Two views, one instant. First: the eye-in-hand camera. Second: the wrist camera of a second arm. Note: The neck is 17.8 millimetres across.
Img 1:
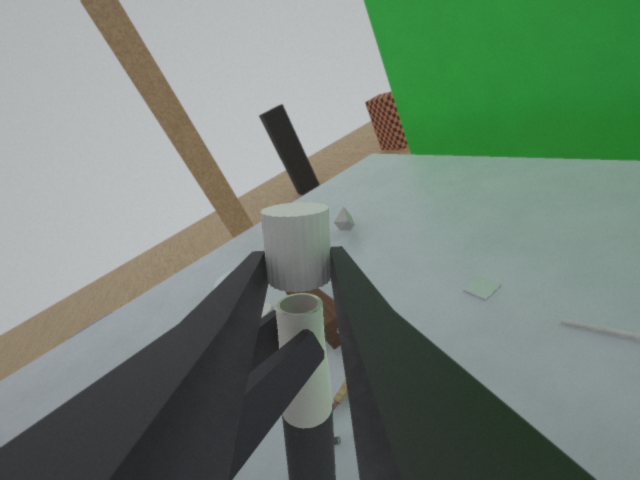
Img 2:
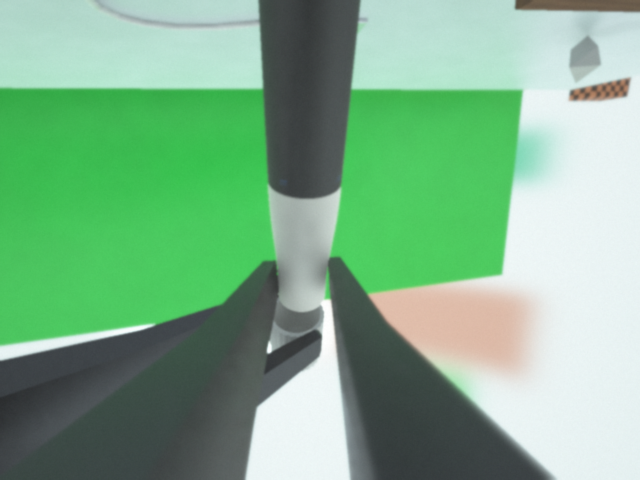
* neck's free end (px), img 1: (299, 303)
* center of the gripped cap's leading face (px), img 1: (300, 277)
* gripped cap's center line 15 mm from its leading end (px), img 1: (297, 238)
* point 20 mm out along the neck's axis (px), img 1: (295, 253)
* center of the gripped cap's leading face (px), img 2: (296, 312)
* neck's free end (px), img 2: (301, 294)
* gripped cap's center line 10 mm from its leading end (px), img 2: (296, 328)
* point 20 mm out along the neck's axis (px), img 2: (301, 326)
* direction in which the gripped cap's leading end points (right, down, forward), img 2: [0.05, -0.79, -0.61]
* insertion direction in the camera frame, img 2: [0.05, -0.79, -0.61]
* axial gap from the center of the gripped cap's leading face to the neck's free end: 11.2 mm
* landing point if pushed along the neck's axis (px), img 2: (297, 294)
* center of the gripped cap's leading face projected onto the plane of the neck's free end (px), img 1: (302, 305)
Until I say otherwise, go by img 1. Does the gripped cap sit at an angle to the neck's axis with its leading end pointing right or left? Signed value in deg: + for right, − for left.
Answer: 0
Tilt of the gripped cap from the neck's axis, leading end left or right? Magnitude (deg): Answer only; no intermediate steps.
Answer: 0°
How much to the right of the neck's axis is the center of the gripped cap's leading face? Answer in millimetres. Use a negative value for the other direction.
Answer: 1.1
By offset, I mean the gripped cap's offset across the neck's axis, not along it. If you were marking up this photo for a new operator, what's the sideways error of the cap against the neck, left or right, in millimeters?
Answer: Right, 1.1 mm
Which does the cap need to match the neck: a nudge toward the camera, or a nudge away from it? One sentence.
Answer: It needs a nudge away from the camera.
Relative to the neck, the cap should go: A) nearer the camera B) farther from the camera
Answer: B
